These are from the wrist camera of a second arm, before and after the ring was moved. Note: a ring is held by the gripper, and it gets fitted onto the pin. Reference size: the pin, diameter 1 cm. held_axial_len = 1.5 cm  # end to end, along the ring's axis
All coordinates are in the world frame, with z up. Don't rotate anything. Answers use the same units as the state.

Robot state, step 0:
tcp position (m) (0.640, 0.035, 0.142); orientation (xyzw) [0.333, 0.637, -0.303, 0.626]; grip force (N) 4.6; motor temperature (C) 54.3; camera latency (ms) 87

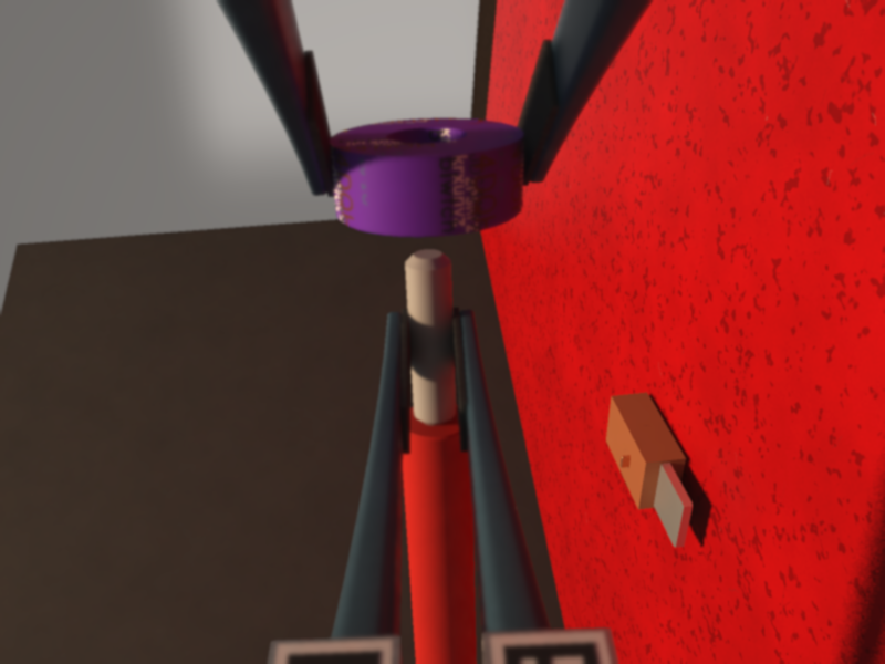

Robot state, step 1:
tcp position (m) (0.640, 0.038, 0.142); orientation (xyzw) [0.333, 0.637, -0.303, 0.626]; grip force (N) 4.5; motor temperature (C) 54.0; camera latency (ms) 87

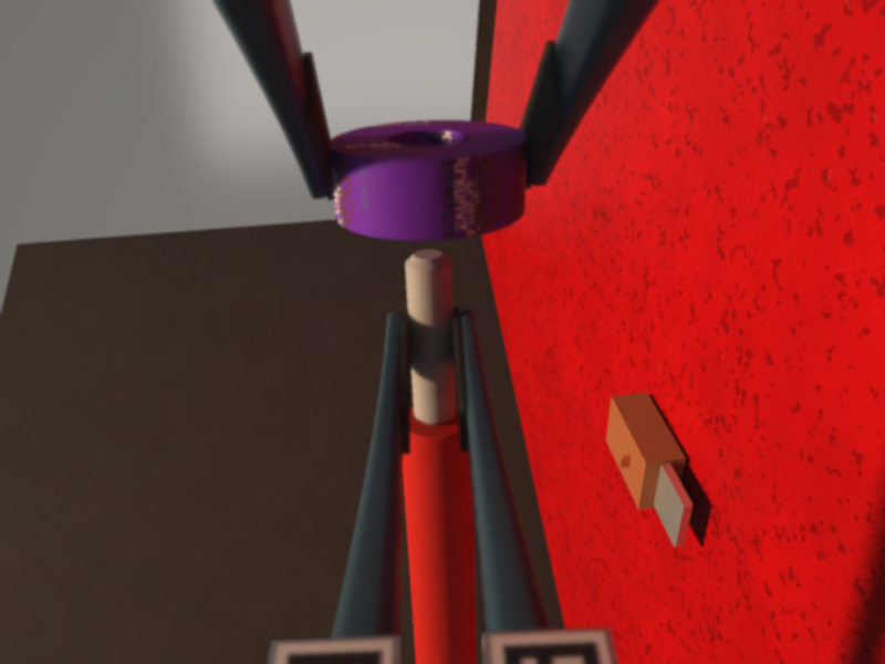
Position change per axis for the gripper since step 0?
(0.000, 0.003, 0.000)
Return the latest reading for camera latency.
87 ms
